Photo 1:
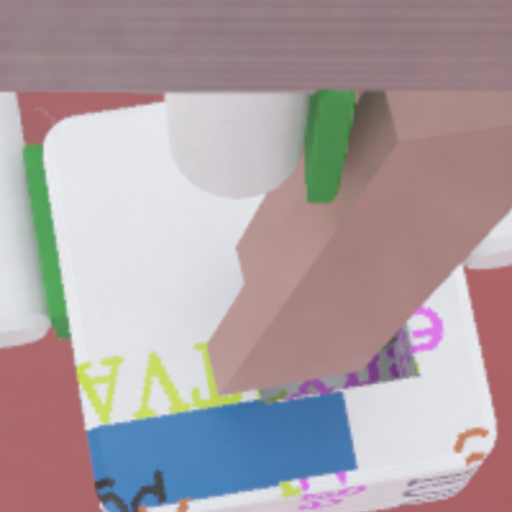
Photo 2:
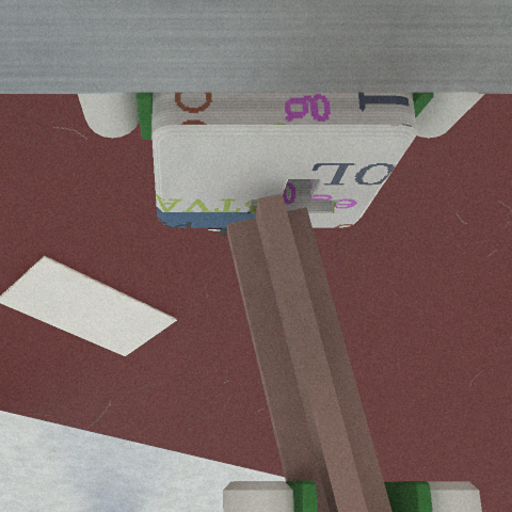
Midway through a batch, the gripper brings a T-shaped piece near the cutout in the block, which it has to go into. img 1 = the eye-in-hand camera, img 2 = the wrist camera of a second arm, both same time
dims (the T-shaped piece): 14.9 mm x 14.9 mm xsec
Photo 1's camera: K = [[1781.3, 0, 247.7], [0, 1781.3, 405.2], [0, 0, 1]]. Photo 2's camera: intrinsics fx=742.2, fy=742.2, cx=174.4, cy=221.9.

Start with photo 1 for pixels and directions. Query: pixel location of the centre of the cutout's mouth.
(325, 313)
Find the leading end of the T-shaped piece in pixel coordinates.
(272, 313)
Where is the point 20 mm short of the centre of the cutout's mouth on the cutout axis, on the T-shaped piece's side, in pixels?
(338, 251)
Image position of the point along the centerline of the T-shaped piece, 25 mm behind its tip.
(336, 222)
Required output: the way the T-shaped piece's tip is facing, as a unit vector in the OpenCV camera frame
[-0.21, 0.27, 0.94]
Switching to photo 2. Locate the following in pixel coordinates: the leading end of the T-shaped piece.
(267, 211)
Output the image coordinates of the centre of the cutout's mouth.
(297, 197)
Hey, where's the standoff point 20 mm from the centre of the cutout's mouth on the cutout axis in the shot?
(303, 304)
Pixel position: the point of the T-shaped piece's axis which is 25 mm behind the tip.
(302, 346)
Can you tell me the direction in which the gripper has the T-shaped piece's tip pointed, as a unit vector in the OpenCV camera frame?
[-0.19, -0.92, 0.34]
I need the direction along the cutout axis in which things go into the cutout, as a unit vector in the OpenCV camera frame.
[0.00, -0.94, 0.34]
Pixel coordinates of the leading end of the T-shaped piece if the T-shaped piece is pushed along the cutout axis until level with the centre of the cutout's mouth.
(266, 197)
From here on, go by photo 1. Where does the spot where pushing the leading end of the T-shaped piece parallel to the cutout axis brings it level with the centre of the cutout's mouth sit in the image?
(271, 320)
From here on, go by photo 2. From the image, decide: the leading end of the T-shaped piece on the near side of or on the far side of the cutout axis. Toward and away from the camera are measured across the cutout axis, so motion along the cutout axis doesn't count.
Near side
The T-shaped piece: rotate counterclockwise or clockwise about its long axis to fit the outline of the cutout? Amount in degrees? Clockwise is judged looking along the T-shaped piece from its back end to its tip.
4 degrees clockwise
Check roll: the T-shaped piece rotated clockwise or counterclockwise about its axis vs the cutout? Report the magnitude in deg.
4 degrees counterclockwise
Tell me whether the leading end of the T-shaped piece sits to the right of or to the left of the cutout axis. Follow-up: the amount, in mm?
5.4 mm left
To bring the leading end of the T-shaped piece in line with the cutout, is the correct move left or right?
Right
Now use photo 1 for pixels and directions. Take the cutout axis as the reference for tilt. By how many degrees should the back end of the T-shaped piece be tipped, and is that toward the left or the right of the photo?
10°, toward the left.
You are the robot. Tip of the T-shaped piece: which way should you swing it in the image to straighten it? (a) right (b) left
a
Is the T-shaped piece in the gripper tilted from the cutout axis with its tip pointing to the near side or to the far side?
Near side
